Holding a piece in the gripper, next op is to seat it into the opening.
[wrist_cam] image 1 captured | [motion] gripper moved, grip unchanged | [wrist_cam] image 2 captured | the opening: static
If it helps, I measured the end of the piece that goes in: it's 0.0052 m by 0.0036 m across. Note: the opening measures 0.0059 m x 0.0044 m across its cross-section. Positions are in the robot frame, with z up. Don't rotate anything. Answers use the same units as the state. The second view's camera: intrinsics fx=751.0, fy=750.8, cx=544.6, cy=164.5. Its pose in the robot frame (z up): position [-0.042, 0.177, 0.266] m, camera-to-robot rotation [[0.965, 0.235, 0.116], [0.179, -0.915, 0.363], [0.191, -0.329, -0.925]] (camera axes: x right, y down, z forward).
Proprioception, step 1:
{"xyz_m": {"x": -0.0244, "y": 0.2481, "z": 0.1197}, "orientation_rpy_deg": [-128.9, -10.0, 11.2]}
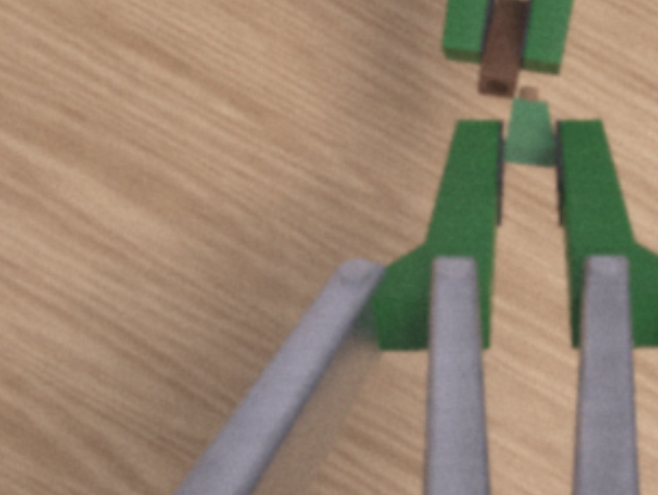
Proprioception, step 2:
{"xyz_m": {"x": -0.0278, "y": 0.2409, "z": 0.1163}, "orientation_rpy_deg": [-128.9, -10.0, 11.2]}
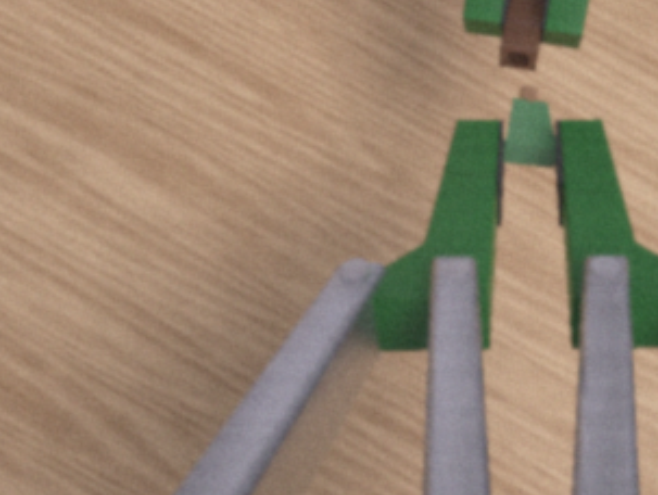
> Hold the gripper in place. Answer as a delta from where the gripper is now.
{"x": 0.0000, "y": 0.0000, "z": 0.0000}
